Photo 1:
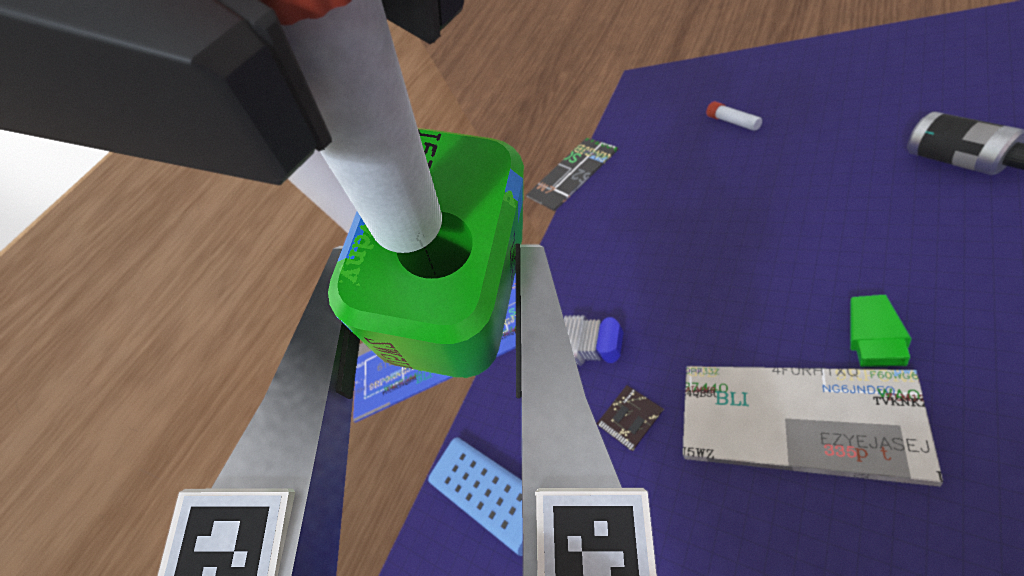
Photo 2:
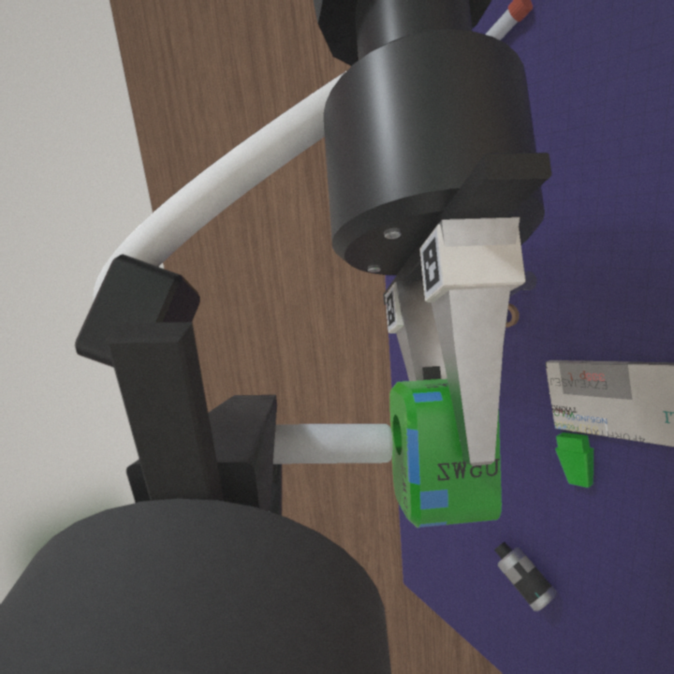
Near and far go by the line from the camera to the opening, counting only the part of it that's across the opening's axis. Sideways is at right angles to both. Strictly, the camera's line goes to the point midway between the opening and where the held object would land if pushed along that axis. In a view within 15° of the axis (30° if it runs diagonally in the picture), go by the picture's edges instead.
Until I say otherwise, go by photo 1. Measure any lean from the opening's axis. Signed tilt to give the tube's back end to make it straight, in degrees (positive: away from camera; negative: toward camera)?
+4°
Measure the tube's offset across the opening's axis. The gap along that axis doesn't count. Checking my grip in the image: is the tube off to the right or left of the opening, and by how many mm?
Left, 3.0 mm
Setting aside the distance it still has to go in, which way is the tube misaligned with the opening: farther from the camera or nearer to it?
Farther
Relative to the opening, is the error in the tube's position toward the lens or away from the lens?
Away from the lens
